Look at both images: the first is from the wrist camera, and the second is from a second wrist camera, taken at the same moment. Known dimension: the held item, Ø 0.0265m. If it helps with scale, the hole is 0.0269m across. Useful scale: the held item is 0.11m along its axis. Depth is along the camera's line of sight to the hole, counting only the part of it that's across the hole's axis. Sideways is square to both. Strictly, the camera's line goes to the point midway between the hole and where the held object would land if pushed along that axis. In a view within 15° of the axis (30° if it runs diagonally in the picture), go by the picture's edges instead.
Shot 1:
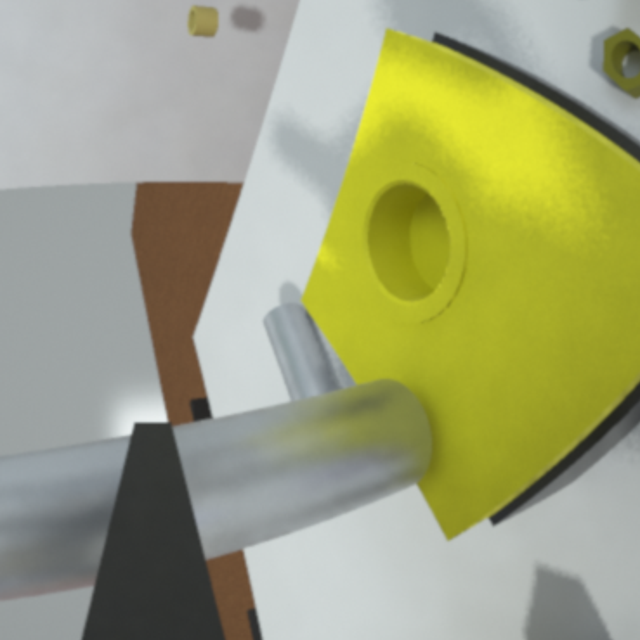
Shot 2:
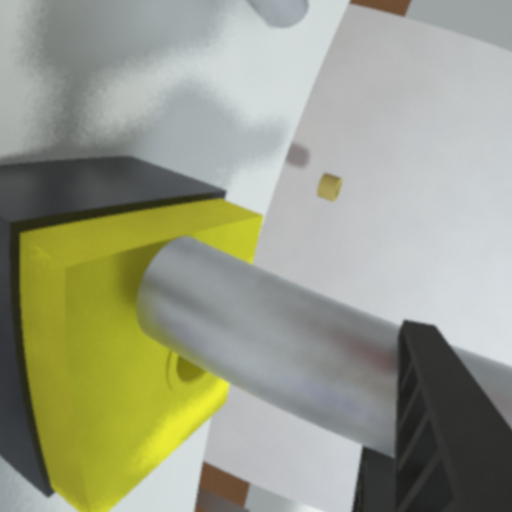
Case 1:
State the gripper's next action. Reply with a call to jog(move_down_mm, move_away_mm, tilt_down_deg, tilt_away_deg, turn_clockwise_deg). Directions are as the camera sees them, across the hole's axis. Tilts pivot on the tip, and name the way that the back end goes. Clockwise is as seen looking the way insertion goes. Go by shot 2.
jog(10.7, 42.2, 0, 0, 0)
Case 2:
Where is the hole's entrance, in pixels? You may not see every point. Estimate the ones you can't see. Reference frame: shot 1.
x=402, y=242
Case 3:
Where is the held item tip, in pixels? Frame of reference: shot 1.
x=391, y=434
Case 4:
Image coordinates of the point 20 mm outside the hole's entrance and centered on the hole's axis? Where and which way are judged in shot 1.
x=335, y=246
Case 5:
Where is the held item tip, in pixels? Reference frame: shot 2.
x=173, y=288
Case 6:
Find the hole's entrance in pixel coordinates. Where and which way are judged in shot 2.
x=202, y=347
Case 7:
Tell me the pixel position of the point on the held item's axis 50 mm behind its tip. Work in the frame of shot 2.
x=362, y=377
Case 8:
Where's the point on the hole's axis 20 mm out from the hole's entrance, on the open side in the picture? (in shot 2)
x=252, y=373
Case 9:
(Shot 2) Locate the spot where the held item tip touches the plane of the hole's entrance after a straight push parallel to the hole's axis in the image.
x=155, y=278
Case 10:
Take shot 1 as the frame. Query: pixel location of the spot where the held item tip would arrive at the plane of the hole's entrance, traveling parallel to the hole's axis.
x=409, y=428
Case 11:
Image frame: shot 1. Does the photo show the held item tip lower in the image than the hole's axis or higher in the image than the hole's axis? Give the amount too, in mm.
Lower, 42 mm
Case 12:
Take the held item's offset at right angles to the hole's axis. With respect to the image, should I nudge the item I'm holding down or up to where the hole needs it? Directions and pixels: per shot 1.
up
